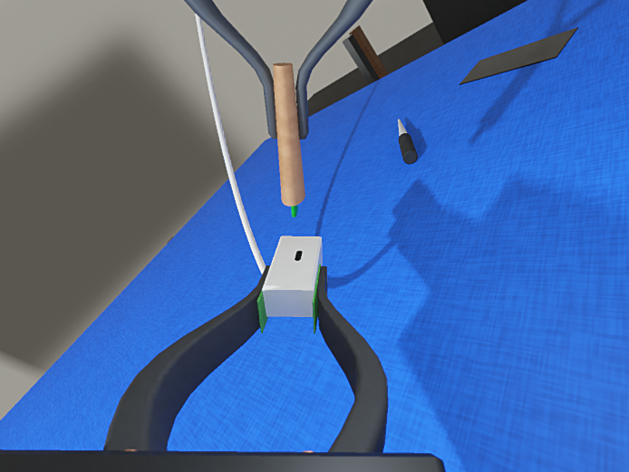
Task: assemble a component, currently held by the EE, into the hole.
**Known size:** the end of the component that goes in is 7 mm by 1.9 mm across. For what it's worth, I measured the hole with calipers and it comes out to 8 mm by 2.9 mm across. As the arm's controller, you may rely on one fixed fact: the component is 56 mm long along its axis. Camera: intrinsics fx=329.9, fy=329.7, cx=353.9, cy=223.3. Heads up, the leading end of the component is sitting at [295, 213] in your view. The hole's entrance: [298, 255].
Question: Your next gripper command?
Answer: It's lined up and straight, so guide it straight in.

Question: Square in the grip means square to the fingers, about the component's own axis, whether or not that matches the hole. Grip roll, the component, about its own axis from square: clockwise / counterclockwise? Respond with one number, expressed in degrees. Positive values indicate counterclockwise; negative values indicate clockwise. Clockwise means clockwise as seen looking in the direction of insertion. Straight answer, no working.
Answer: 0

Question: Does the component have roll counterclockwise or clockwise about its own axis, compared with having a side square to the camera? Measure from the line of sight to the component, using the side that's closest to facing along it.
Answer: Clockwise

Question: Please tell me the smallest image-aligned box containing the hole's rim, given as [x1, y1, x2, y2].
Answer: [294, 250, 302, 260]

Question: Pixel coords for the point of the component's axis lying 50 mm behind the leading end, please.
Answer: [284, 85]

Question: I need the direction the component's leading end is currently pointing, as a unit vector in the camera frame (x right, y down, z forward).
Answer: [-0.02, 0.86, 0.51]

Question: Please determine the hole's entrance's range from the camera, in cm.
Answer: 15.2 cm

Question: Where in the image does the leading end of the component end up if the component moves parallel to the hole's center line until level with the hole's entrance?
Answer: [298, 255]

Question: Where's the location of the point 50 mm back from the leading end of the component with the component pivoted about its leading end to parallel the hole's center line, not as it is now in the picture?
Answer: [284, 85]
